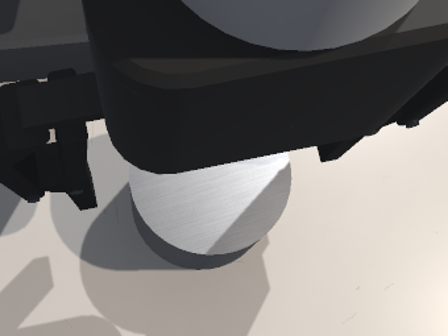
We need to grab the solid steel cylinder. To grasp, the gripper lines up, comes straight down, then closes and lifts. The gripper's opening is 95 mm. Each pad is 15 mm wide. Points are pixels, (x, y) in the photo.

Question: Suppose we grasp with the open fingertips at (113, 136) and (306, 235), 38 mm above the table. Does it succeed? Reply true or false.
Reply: true
